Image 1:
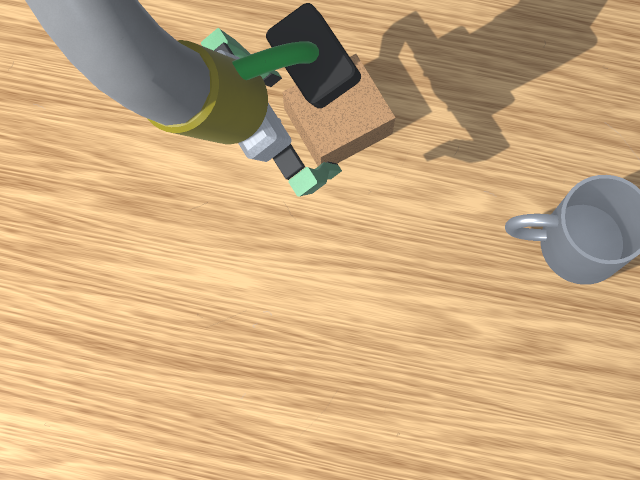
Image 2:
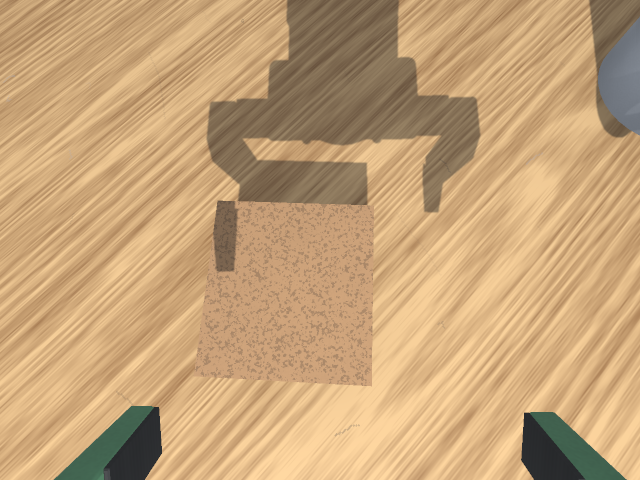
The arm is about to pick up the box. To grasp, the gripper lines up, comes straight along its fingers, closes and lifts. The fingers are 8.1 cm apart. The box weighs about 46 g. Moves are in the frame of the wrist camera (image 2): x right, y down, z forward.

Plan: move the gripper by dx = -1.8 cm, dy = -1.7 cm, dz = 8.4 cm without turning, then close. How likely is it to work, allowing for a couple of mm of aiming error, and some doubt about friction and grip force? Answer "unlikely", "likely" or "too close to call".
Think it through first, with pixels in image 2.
Open fingertips: (195, 299) and (382, 300)
Their height above the table: 2.2 cm
Way in: clear.
The fingers overlap it by 2.2 cm from their tips.
Width at the pads: 6.5 cm
Once gripped, the pads press on it head-on.
Weight: about 46 g
Center of mass: (293, 294)
The pads can hold that.
Answer: likely

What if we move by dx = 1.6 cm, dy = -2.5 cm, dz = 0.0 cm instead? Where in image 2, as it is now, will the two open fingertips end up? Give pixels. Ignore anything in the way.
(230, 319) and (594, 321)

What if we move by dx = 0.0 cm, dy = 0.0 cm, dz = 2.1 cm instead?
(191, 394) and (482, 398)
